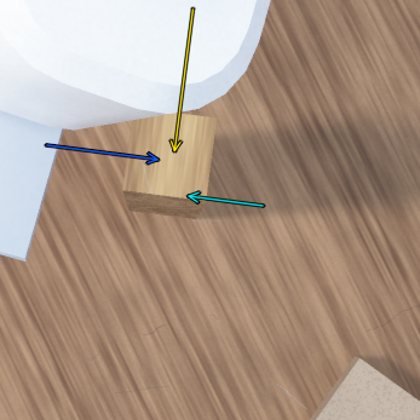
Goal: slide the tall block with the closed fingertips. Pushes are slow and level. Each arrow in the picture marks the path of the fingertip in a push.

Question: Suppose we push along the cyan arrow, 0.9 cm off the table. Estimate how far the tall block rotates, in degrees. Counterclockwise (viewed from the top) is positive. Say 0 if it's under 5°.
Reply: -14
